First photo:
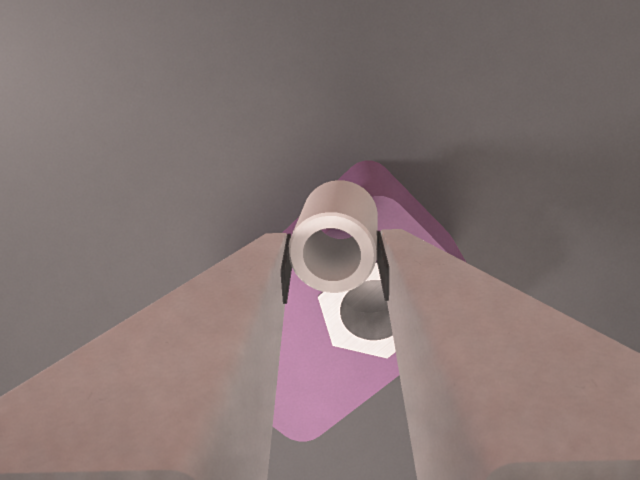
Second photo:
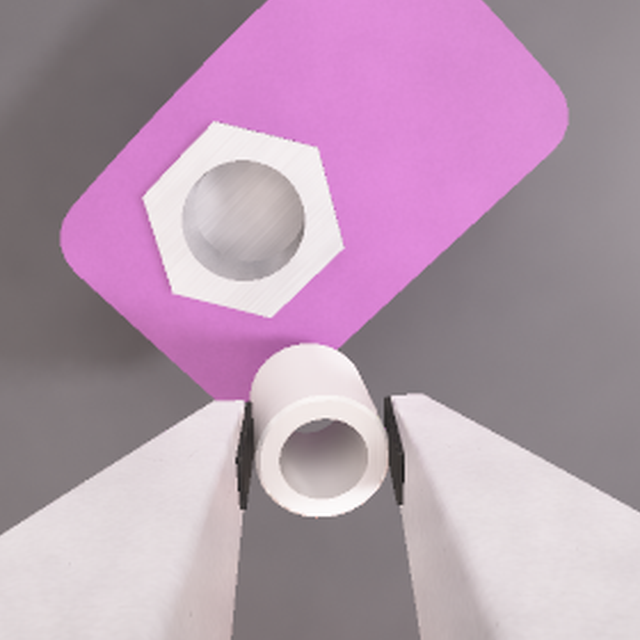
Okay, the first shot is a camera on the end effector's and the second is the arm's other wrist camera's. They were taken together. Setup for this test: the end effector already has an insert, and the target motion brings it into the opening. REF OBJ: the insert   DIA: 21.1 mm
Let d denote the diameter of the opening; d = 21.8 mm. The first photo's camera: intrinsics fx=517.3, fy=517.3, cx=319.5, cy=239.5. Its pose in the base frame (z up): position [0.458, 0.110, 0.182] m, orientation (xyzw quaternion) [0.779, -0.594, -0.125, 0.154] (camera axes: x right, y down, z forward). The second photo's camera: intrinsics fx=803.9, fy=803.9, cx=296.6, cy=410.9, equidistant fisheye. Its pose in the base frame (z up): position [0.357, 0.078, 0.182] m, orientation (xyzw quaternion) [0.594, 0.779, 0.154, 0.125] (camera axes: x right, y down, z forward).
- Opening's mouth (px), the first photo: (374, 310)
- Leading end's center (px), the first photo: (340, 216)
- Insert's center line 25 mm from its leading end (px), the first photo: (332, 253)
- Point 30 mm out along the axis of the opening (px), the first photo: (384, 370)
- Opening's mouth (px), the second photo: (243, 221)
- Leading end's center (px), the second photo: (307, 398)
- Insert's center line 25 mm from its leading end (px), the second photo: (323, 457)
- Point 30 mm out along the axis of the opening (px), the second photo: (226, 256)
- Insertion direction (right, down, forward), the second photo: [0.01, -0.39, 0.92]
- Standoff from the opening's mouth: 3 mm
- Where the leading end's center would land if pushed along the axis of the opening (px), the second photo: (307, 392)
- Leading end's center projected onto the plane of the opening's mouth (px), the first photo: (339, 213)
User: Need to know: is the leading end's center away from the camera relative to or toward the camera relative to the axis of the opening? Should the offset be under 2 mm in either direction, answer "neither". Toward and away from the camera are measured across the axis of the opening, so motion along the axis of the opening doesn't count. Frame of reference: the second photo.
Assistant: Away
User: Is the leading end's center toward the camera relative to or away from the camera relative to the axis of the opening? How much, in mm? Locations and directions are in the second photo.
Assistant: Away, 30 mm
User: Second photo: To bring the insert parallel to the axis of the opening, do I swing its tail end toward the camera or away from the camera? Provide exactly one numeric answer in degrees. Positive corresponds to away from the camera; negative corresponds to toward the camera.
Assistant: 1
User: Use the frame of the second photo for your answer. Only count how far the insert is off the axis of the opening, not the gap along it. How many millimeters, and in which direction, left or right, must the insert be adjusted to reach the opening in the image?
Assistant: 16 mm, left
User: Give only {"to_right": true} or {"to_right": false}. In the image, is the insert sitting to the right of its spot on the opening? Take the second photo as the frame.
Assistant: {"to_right": true}
